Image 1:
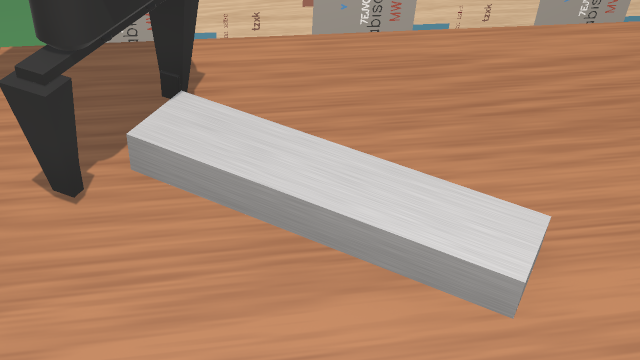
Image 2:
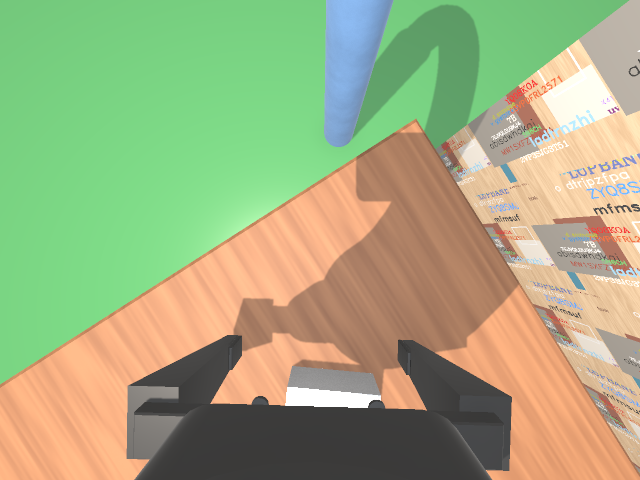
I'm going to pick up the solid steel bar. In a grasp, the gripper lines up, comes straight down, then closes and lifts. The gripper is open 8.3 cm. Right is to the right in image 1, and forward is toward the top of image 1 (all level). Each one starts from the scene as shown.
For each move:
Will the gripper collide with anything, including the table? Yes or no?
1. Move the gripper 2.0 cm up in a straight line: No
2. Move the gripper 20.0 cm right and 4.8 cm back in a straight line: Yes
